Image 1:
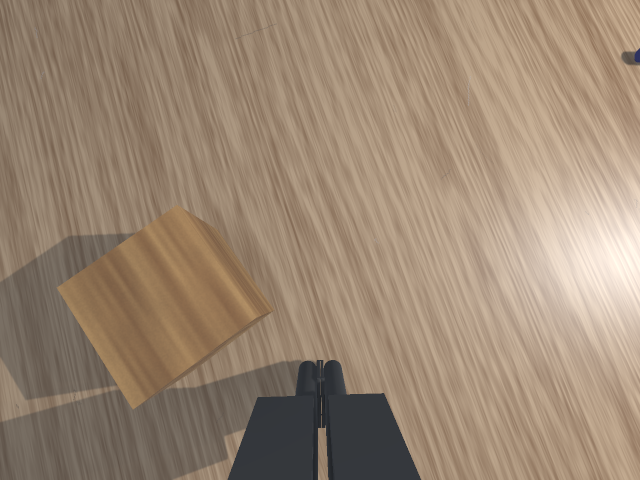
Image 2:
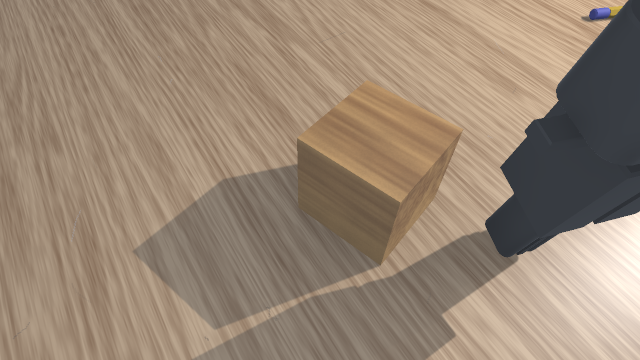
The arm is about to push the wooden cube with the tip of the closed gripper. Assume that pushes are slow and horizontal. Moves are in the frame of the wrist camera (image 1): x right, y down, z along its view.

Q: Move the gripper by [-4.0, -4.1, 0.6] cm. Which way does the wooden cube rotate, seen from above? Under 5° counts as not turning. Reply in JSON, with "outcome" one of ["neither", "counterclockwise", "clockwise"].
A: {"outcome": "counterclockwise"}

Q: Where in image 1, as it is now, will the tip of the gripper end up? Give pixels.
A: [238, 292]
